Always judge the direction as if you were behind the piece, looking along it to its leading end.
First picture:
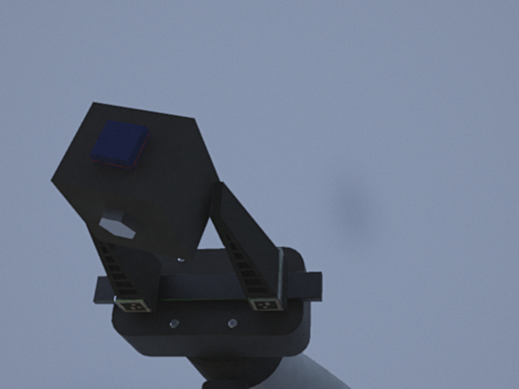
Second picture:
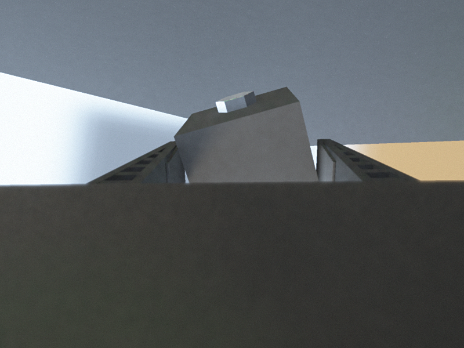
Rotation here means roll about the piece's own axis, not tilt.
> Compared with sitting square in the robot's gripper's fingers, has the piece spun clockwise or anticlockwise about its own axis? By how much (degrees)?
anticlockwise, 15°
